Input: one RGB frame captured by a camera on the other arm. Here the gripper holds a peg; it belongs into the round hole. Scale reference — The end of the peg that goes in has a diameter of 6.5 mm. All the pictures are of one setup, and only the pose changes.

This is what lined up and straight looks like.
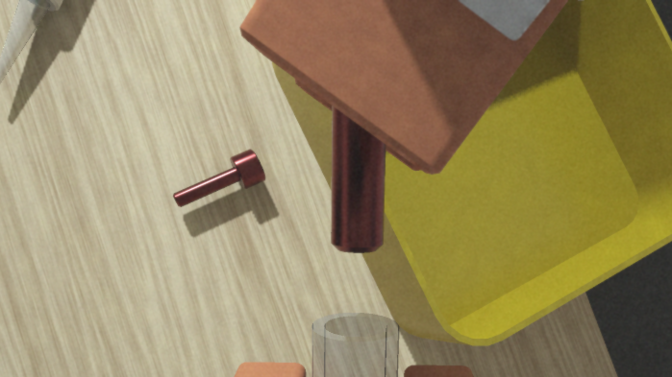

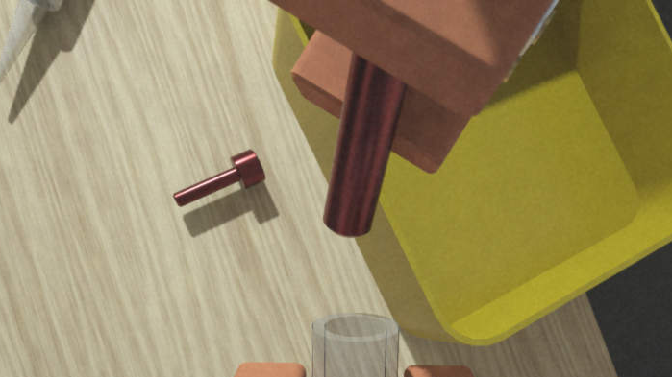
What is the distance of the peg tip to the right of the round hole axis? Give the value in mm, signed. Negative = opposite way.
-1.4

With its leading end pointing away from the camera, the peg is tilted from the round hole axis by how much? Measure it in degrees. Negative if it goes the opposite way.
+26.9

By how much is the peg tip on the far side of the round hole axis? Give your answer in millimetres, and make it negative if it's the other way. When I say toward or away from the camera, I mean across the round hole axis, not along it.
+3.9
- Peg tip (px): (346, 226)

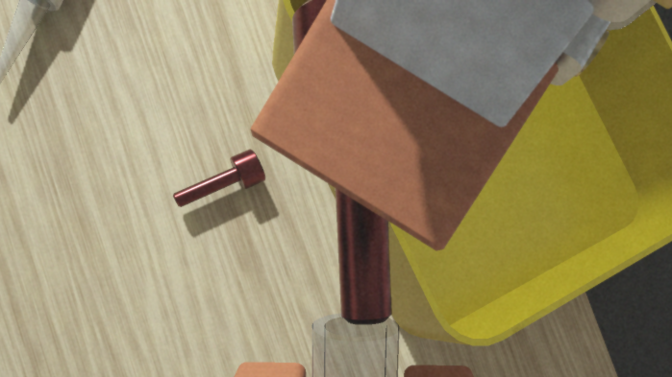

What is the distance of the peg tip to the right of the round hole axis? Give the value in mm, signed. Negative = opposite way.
+1.4

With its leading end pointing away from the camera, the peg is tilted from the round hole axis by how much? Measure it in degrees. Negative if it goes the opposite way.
-6.4

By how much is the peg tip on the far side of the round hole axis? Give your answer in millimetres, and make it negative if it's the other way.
+0.2
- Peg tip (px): (366, 320)

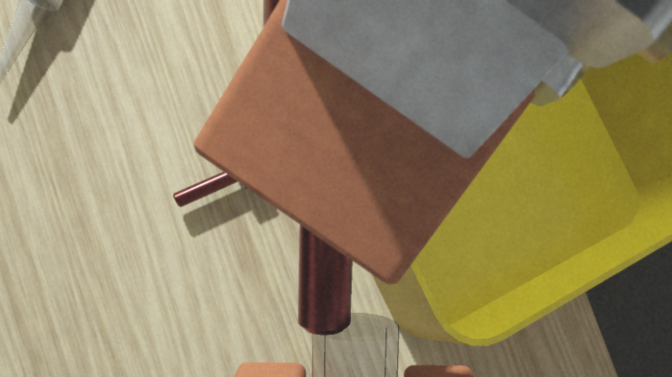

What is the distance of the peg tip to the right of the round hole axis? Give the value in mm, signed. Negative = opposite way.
-4.0

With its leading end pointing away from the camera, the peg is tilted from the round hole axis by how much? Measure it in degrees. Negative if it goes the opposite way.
+0.1

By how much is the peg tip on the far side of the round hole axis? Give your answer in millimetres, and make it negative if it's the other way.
-1.6
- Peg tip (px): (324, 328)

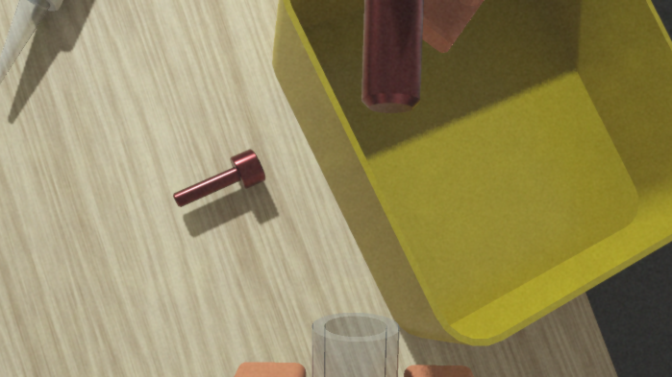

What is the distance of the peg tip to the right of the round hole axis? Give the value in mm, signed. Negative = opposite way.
+3.6

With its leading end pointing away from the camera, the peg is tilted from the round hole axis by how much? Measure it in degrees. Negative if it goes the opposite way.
-6.4

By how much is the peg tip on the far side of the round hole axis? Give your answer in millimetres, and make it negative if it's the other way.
-3.5
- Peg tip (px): (390, 108)

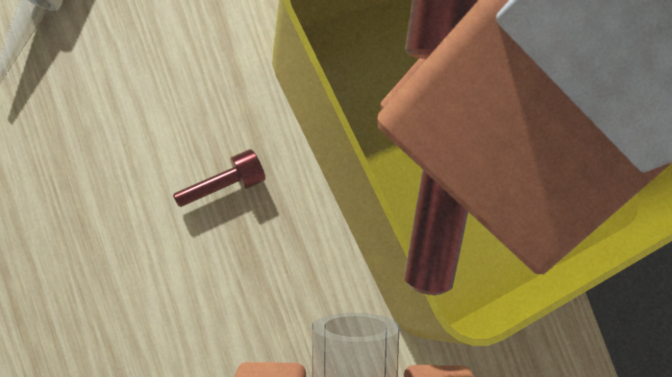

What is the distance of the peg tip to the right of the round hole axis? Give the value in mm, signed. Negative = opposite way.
+9.1

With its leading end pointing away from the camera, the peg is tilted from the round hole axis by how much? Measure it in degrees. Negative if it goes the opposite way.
+9.5

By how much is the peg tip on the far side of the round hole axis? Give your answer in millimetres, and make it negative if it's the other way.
+4.0
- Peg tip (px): (427, 287)

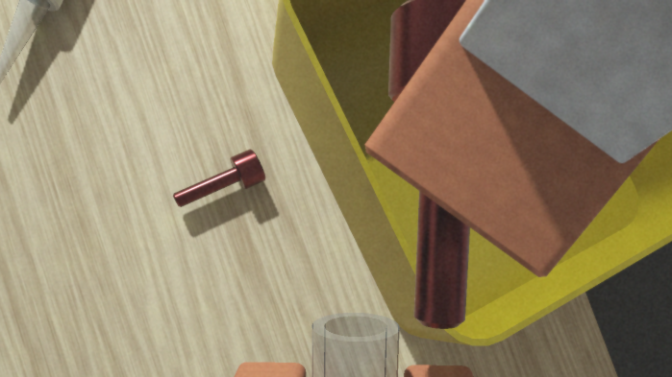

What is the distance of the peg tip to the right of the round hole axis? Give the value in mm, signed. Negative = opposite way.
+10.6

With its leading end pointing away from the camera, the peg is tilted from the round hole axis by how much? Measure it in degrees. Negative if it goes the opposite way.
-3.1

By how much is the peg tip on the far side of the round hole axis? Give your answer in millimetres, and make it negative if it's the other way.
+1.6
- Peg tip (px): (439, 323)

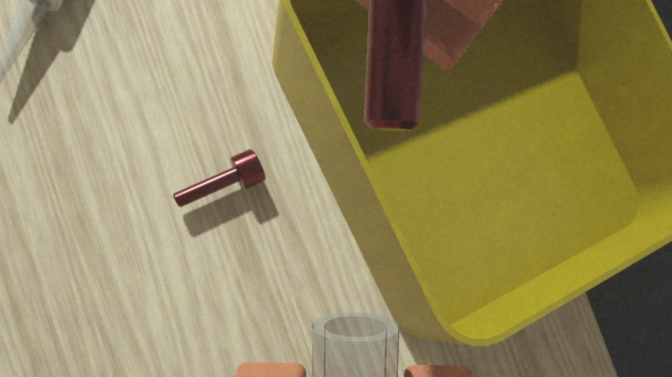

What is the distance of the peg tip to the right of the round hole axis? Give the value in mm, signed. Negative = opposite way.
+3.8

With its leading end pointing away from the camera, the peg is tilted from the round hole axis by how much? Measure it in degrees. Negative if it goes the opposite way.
+0.6

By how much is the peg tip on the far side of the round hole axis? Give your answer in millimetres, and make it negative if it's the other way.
-1.2
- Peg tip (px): (391, 129)
